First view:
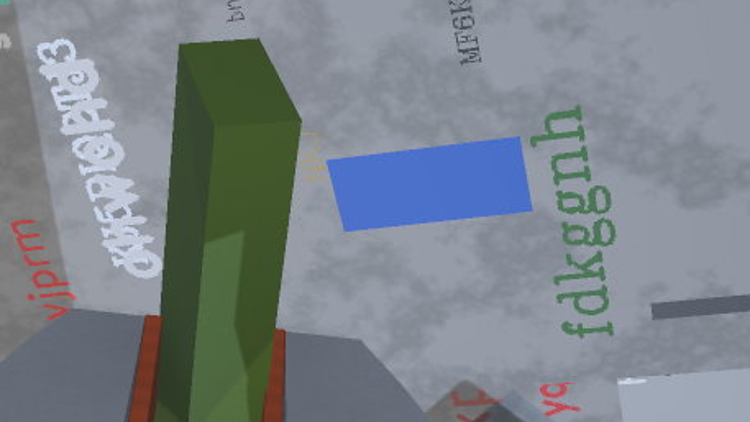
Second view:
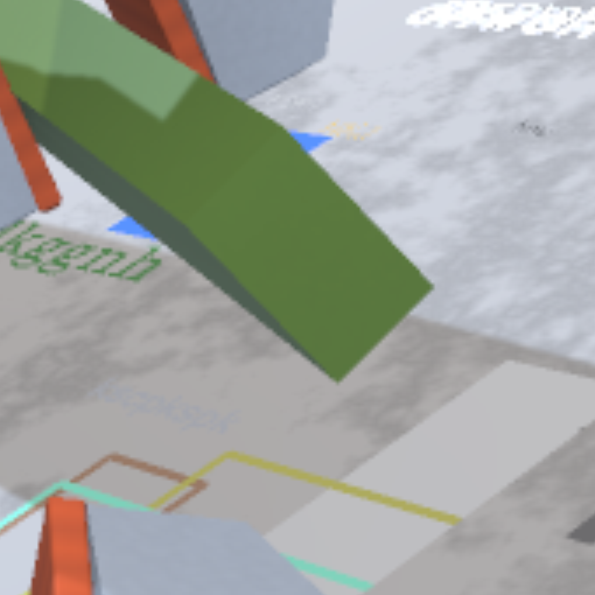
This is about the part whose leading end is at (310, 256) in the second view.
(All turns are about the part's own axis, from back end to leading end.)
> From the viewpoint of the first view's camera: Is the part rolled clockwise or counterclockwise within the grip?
Counterclockwise

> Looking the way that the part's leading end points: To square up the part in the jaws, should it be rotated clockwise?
No

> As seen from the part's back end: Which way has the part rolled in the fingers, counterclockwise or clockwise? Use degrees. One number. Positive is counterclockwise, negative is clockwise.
-18
